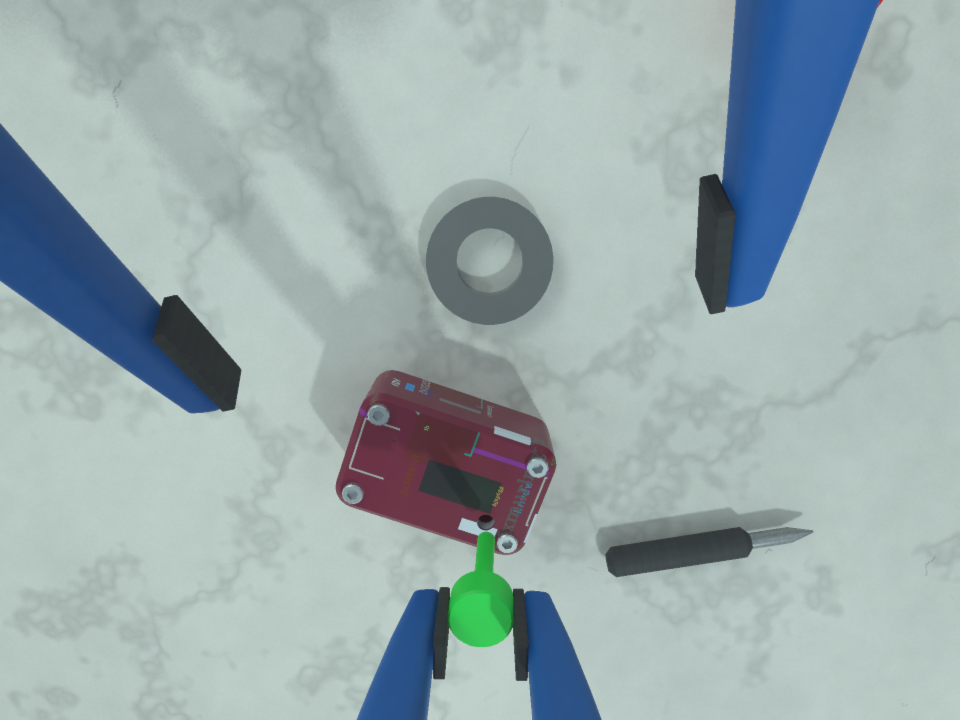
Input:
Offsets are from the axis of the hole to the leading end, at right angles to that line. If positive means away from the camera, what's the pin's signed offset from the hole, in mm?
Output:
+1 mm
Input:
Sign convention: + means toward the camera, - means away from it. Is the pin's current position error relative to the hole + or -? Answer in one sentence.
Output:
The error is -.
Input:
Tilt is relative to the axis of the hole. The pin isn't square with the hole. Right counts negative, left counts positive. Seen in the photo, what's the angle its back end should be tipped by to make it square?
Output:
-2°
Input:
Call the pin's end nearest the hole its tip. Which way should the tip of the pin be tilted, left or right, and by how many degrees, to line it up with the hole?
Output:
Left, 2 degrees
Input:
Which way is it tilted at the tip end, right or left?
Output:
right
